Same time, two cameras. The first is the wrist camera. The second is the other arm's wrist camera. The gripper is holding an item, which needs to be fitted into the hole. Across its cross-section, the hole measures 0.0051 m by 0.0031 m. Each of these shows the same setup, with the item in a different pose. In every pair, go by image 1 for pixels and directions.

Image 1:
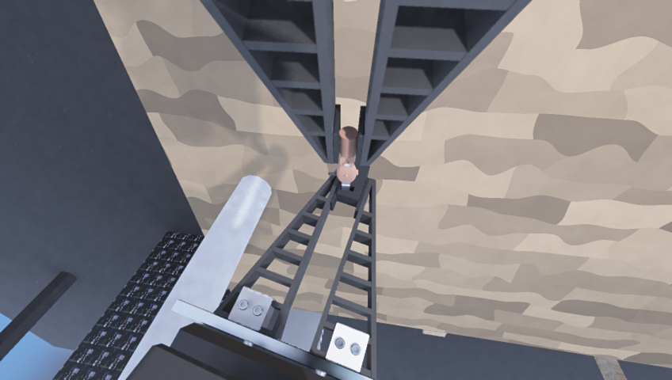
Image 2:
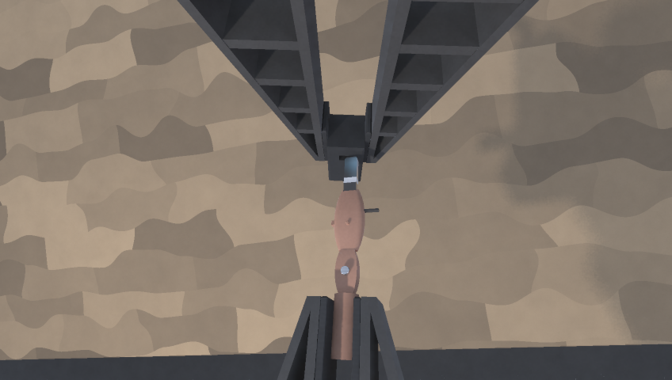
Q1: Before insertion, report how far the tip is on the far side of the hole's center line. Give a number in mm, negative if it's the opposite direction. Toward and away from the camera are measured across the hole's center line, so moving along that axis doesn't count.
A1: -1.2
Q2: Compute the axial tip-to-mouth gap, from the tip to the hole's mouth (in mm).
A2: 1.3 mm

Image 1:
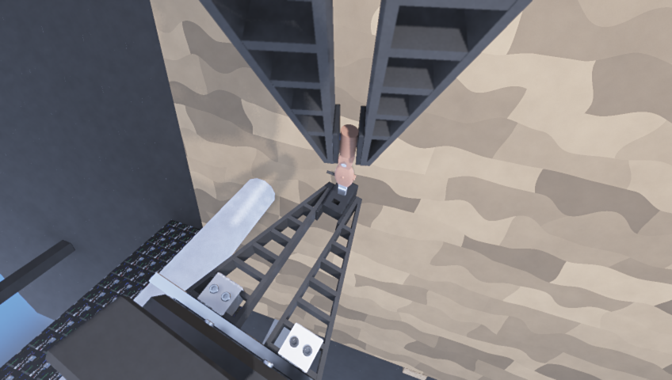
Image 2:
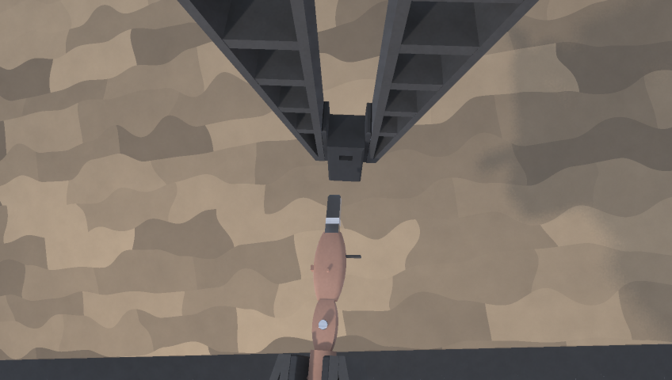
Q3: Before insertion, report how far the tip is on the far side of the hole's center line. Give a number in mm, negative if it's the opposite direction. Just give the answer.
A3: -0.5
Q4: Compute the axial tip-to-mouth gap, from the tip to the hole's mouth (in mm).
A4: 16.3 mm

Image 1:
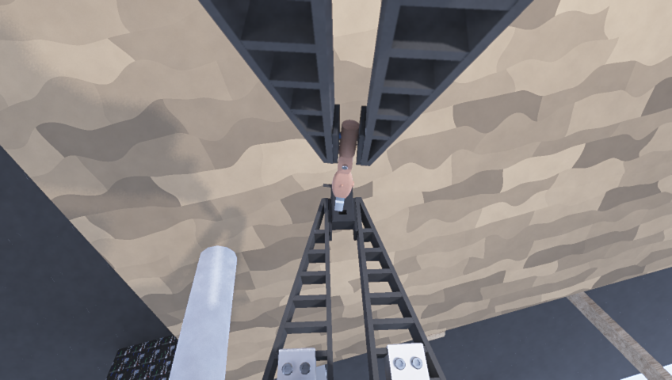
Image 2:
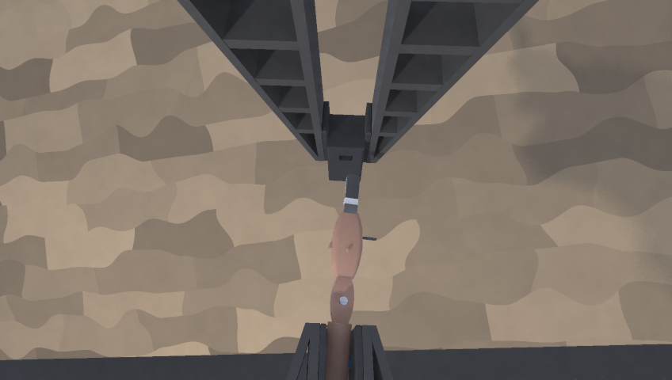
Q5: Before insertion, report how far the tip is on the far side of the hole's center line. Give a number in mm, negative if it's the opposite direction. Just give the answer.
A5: -2.3
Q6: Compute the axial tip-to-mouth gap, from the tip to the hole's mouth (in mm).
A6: 9.1 mm

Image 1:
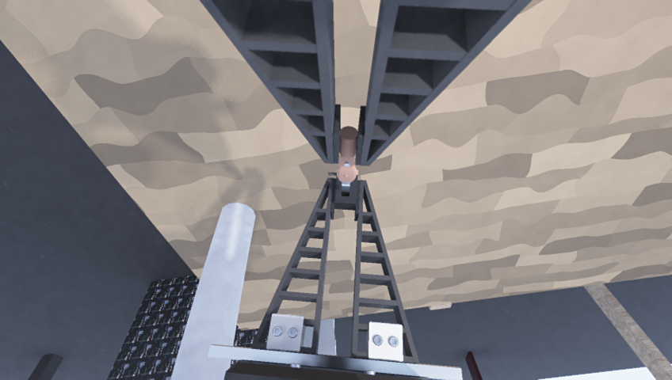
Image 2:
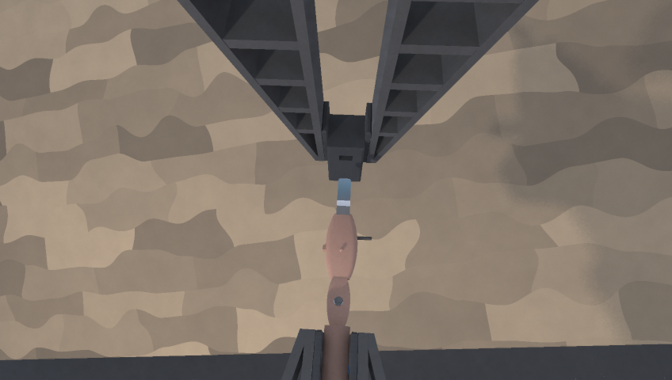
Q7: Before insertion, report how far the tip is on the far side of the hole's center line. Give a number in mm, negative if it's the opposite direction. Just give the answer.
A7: 0.0
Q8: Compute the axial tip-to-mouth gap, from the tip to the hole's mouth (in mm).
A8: 9.9 mm

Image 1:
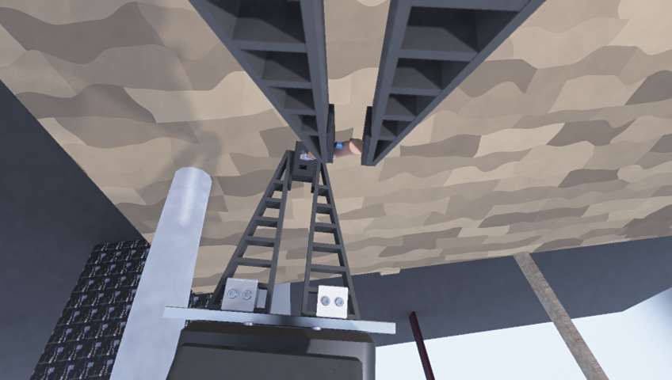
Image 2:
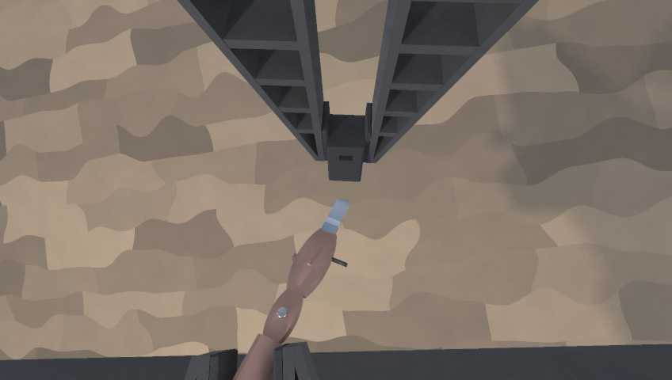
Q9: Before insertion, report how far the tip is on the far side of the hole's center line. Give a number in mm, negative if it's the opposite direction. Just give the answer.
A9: 0.0
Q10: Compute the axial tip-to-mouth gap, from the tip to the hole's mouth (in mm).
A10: 19.0 mm
